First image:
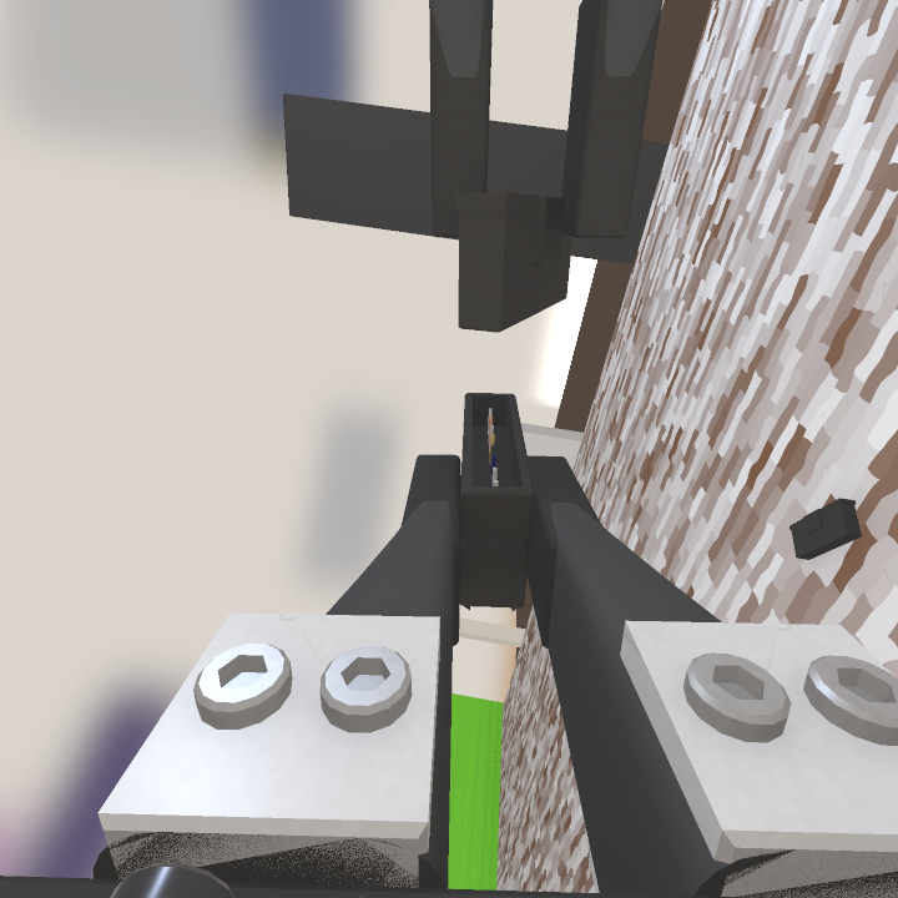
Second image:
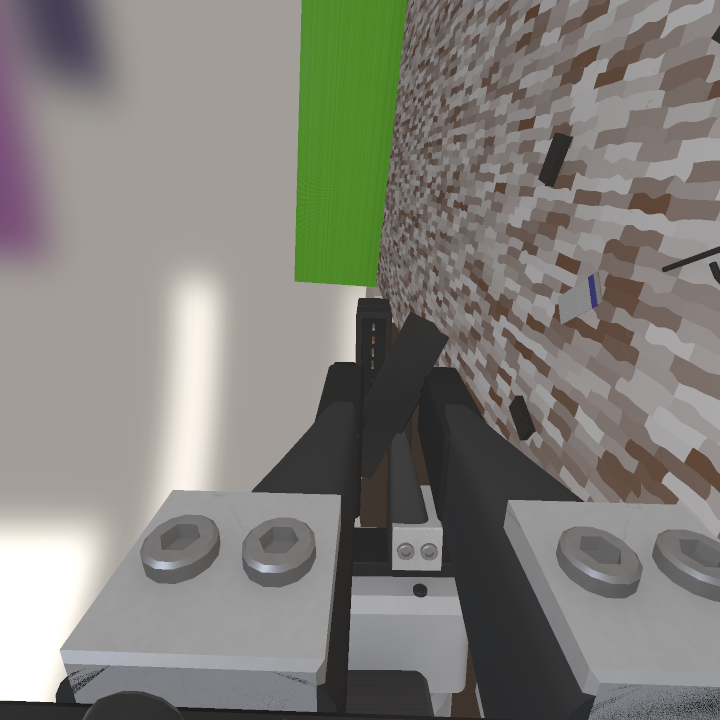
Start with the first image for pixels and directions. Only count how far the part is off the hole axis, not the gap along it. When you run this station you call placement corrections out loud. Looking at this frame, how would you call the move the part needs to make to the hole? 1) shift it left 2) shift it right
1
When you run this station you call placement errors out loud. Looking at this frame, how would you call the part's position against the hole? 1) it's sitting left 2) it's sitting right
2
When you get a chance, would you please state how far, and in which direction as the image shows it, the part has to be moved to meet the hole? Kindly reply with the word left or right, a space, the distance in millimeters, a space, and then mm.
left 3.6 mm
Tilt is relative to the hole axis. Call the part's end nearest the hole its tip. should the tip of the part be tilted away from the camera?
yes
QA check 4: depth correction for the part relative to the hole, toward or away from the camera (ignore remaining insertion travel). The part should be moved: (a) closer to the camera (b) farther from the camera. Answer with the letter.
a
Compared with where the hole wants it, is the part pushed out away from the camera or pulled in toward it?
Pushed out
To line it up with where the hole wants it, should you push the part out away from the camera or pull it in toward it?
Pull in
